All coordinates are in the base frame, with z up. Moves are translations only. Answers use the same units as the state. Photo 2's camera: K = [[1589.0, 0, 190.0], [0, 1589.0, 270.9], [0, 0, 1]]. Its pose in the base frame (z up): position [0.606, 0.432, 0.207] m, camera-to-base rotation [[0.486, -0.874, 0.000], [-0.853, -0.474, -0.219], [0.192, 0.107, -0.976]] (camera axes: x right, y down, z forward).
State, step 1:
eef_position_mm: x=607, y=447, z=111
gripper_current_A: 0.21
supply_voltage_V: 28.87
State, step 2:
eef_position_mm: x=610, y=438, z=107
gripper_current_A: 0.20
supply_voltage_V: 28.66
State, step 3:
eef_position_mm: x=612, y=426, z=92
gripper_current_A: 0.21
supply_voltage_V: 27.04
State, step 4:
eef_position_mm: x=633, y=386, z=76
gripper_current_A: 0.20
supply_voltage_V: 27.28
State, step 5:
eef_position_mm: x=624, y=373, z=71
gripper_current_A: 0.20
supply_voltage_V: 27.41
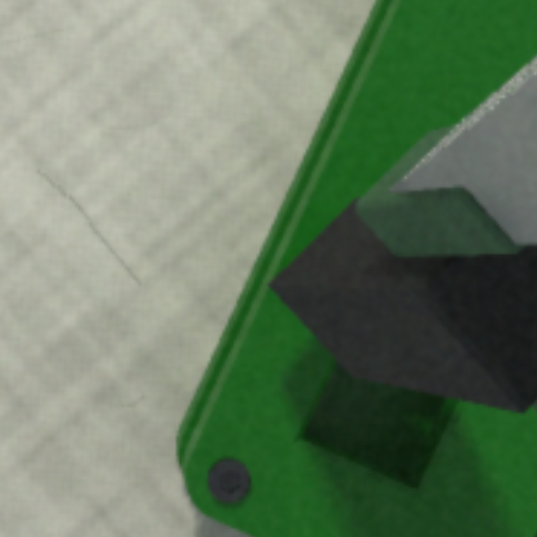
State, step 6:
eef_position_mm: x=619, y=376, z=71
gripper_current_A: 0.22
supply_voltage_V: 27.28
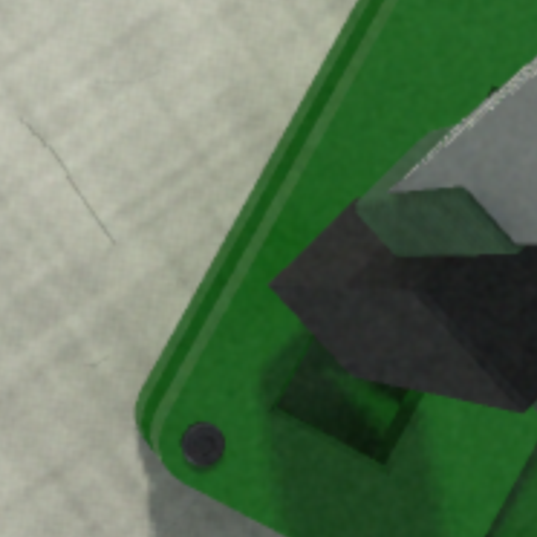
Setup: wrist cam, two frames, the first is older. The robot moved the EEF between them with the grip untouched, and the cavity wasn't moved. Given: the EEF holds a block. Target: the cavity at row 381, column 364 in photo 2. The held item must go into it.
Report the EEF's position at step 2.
x=610, y=438, z=107
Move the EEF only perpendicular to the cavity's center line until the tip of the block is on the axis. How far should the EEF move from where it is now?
x=-9, y=-12, z=0
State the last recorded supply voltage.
27.28 V
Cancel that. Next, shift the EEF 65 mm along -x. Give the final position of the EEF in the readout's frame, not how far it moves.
x=554, y=376, z=71
